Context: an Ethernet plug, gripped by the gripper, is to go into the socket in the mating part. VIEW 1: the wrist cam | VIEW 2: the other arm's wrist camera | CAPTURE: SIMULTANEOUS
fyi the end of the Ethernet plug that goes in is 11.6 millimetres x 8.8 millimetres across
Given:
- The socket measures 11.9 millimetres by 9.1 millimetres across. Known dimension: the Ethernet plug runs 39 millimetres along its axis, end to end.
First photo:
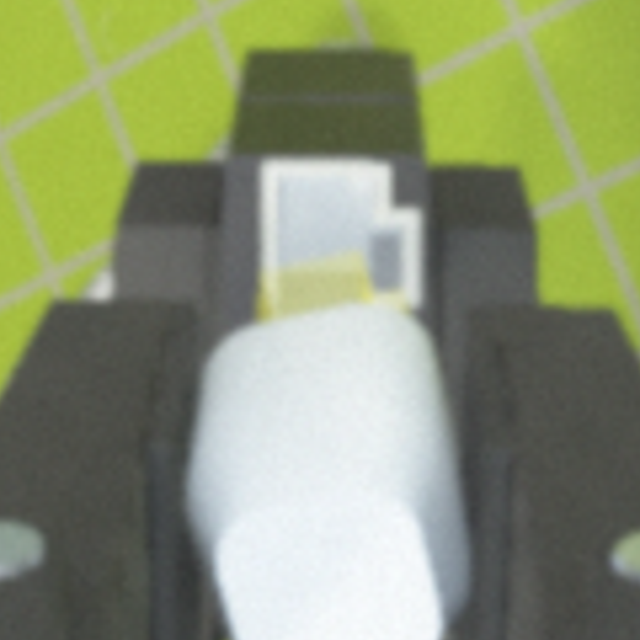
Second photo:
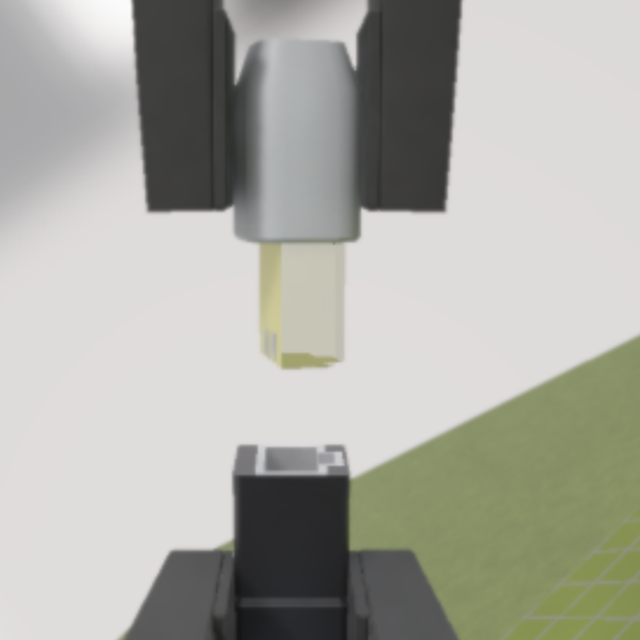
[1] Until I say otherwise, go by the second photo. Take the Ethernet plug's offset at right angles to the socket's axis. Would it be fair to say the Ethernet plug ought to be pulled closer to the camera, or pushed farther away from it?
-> pushed
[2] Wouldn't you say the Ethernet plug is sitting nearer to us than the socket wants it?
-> Yes
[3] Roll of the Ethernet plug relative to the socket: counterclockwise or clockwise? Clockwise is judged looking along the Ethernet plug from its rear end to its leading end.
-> Counterclockwise
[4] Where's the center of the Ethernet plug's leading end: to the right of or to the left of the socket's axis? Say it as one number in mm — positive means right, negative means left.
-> 0.6
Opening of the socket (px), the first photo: (325, 257)
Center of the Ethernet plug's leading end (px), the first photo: (332, 340)
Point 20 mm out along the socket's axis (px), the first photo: (322, 352)
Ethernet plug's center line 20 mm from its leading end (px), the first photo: (330, 454)
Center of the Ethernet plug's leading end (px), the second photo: (295, 360)
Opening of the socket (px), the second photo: (291, 458)
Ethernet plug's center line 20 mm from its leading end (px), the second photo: (296, 198)
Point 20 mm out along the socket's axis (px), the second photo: (291, 303)
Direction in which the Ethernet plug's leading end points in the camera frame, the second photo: [0.00, 0.93, 0.36]
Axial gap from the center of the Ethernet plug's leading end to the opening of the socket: 13.1 mm
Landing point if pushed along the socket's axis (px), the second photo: (295, 462)
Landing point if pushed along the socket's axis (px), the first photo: (333, 279)
